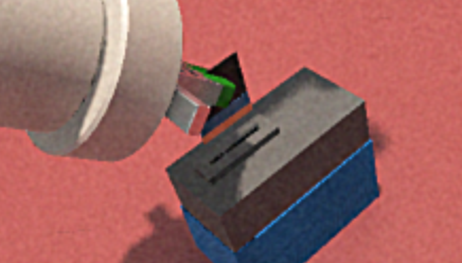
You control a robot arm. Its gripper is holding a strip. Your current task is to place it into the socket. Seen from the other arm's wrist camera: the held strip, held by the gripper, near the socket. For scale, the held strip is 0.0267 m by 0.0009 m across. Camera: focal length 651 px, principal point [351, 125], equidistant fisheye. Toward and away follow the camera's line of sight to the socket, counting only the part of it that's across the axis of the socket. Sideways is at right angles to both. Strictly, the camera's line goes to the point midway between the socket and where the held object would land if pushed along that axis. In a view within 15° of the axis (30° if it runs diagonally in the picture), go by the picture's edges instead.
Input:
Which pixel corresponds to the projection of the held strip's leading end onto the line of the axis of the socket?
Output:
[228, 126]
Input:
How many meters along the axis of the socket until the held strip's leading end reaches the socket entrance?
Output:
0.0118 m
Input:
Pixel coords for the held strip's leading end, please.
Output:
[228, 126]
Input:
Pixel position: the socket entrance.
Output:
[234, 145]
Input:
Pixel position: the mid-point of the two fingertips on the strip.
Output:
[218, 88]
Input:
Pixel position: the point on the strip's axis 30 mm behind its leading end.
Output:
[211, 72]
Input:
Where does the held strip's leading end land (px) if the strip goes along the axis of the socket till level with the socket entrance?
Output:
[234, 145]
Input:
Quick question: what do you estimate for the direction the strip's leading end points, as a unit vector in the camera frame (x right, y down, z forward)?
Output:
[0.10, 0.71, 0.70]
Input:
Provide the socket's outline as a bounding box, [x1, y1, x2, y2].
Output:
[209, 126, 259, 164]
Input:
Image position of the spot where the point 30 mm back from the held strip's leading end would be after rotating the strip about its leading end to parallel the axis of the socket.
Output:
[211, 72]
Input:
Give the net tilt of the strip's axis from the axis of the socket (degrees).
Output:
0°
